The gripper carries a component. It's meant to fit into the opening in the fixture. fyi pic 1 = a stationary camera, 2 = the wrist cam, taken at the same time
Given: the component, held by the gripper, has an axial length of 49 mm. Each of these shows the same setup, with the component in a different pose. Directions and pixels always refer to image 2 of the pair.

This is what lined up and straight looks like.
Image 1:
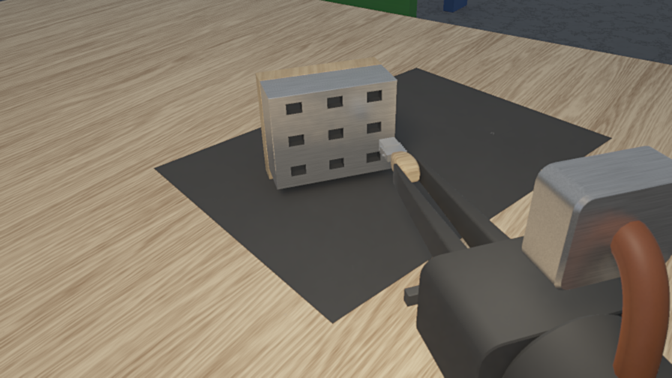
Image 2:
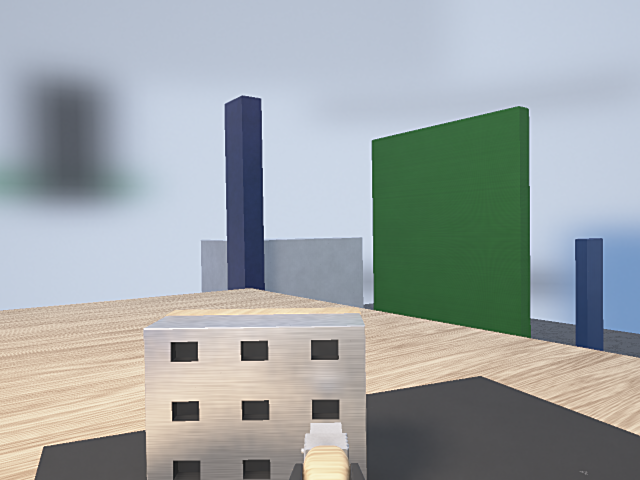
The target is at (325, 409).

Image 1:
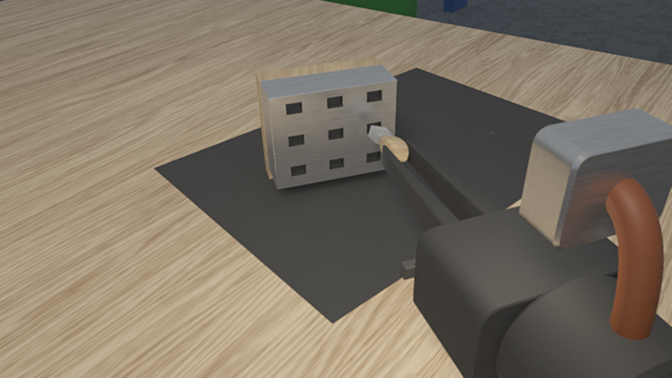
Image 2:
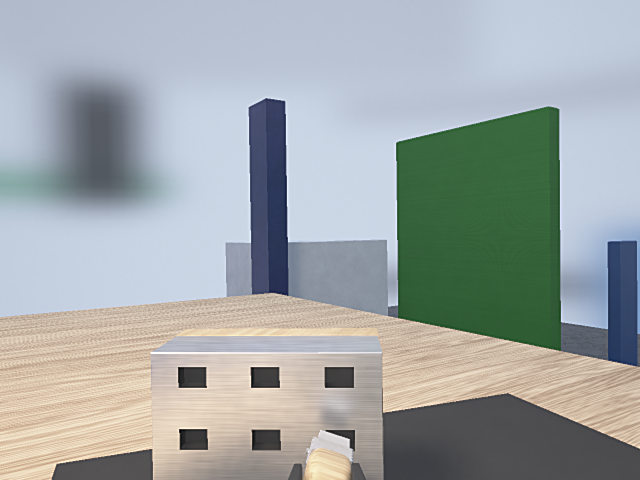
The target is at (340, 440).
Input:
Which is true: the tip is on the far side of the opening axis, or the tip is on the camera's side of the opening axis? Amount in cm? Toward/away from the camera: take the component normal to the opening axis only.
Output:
0.37 cm to the camera's side

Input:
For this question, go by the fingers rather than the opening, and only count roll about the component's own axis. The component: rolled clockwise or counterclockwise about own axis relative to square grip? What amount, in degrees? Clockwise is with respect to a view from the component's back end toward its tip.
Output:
17° clockwise

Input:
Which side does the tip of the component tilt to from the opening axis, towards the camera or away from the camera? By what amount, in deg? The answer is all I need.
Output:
7° away

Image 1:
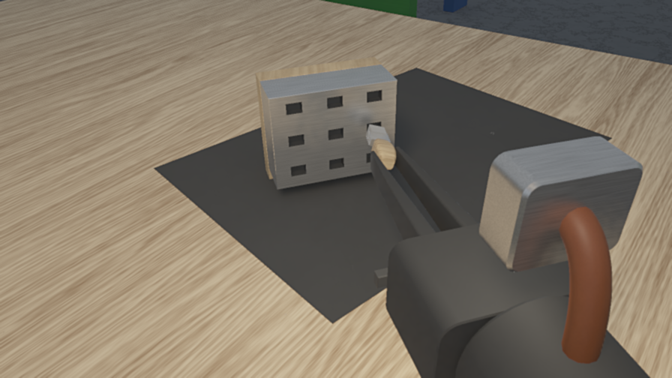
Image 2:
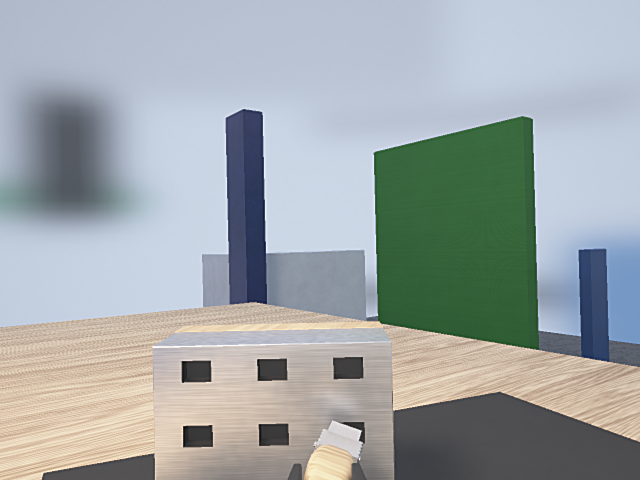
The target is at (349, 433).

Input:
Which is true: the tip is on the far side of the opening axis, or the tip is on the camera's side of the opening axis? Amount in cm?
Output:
0.29 cm to the camera's side

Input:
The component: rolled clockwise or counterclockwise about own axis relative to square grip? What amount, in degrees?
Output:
16° clockwise

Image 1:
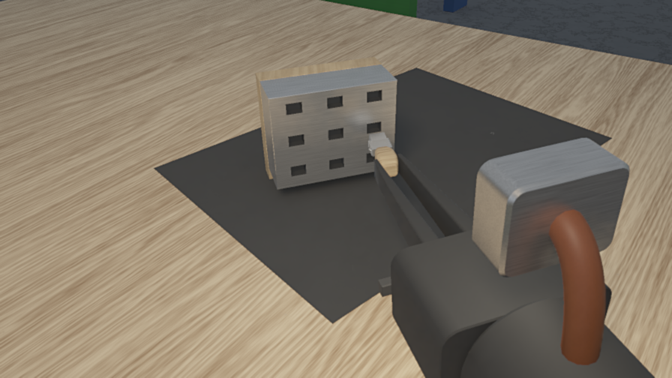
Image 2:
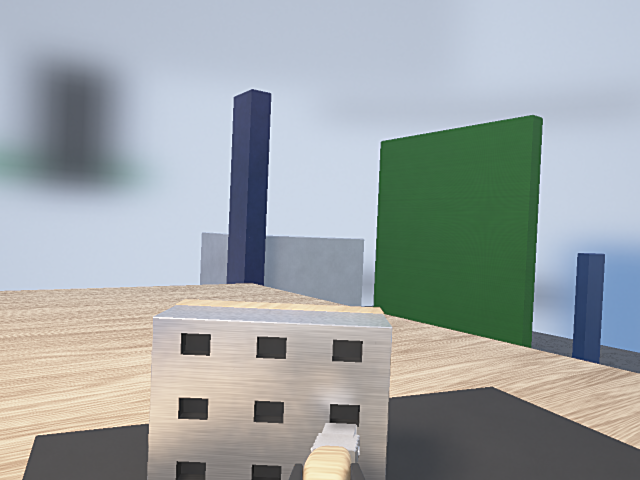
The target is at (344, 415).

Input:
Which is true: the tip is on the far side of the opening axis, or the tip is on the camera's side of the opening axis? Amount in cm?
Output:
0.34 cm to the far side

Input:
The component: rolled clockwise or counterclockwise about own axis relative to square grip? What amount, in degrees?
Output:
0°

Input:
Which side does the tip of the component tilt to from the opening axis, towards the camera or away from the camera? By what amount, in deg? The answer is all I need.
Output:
1° away

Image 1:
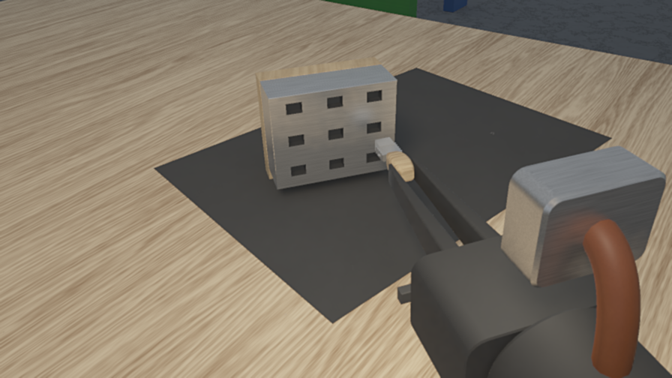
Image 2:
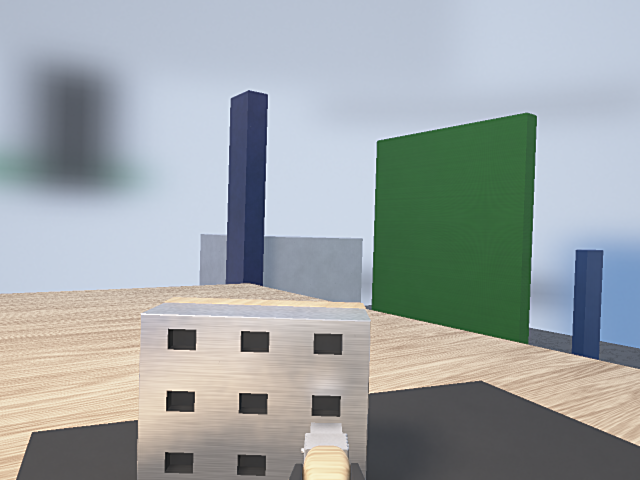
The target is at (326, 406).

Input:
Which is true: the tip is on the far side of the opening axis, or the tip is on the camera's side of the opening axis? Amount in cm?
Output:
0.45 cm to the far side

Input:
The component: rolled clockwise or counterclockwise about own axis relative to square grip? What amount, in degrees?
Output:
1° clockwise

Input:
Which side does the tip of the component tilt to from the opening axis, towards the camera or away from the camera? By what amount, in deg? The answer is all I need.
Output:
0°

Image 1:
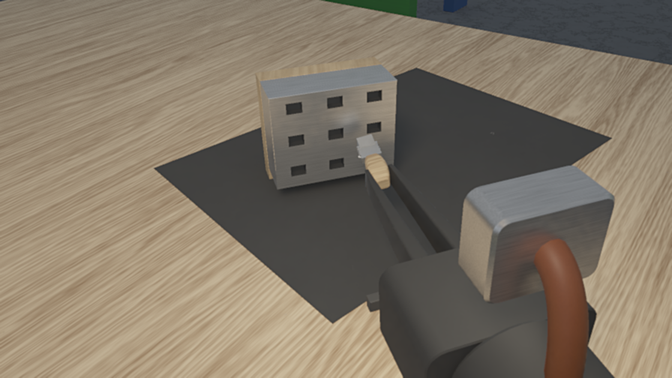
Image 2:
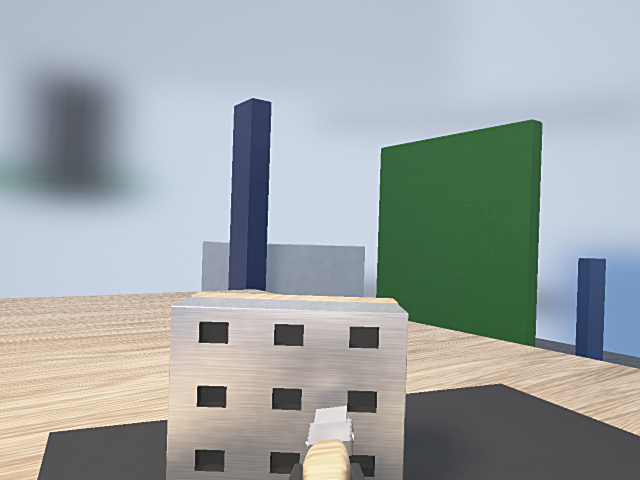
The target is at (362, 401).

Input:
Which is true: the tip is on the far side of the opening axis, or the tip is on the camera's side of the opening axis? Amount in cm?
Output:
0.03 cm to the far side

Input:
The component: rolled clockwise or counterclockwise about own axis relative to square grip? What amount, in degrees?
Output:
8° counterclockwise

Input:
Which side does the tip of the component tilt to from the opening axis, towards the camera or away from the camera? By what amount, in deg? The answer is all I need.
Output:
11° towards
